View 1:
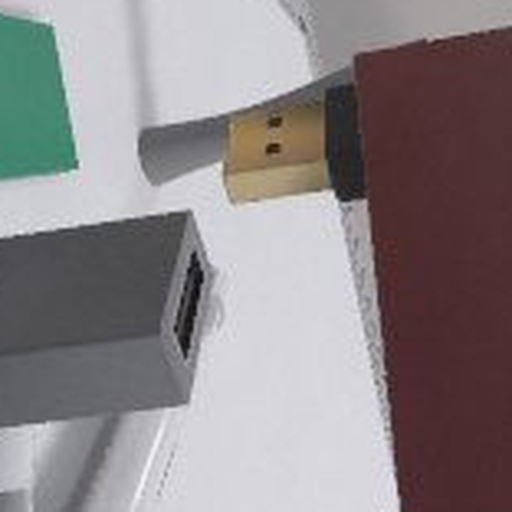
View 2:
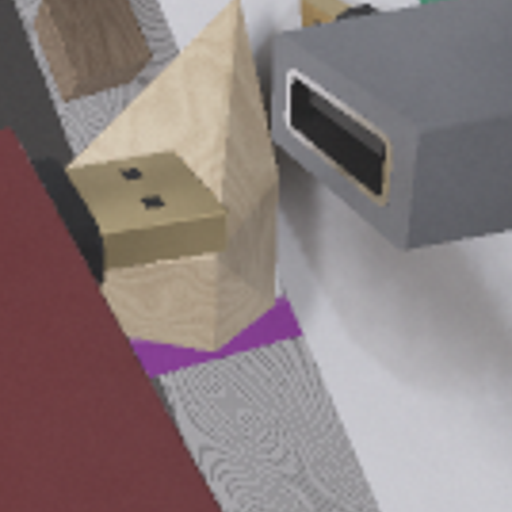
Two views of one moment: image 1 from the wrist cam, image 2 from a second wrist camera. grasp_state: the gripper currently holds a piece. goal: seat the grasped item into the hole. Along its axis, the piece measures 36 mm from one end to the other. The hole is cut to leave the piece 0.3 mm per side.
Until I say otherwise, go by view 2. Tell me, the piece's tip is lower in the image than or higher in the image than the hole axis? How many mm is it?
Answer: lower, 3.4 mm
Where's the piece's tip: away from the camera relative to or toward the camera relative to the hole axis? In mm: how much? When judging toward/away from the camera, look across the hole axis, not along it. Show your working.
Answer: View 2: tip at [201, 197], hole at [334, 133]
View 1: tip at [230, 158], hole at [189, 300]
Let g be the gap along the axis, d the offset away from view 2's camera, and s the offset downward in view 2
s ≈ 3.4 mm
In view 2 it looks 12.4 mm out along the axis: 0.88 g + 0.47 d - 0.01 s = 12.4
In view 1 it looks -15.0 mm across the axis (down is positive): -0.98 d - 0.17 s = -15.0
Solving: g = 6.3 mm, d = 14.7 mm
Answer: away, 14.7 mm
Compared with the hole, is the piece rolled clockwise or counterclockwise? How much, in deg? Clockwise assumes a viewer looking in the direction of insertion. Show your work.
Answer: Across its tip, its midline runs from [201, 216] to [201, 177]
Matched to the hole, that would run from [201, 216] to [201, 178]
So it's rolled about 1° counterclockwise
Answer: counterclockwise, 1°
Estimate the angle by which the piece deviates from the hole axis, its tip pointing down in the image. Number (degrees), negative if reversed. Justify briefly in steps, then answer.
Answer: Tip at [201, 197]
10 mm back along its center line: [98, 214]
If it were straight, that would be at [99, 216]
The difference has a component of 2.0 px up in the image
At about 10.43 px/mm, that's 2.0 / 10.43 = 0.2 mm
Its back end leans asin(0.2 / 10) = 1° that way, so its tip points down in the image
Answer: 1
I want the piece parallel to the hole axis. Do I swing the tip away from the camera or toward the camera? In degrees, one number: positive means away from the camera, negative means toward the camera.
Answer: 1
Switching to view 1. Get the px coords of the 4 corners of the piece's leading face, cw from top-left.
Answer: [231, 114], [239, 143], [230, 207], [220, 175]
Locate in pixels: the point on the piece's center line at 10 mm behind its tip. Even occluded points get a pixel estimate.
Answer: [313, 145]
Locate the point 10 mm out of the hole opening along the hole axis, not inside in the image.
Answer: [276, 288]
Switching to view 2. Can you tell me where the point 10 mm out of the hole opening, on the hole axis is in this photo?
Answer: [213, 156]
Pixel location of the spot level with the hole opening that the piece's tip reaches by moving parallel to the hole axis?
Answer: [265, 185]
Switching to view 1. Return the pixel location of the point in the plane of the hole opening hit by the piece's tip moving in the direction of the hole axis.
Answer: [179, 166]
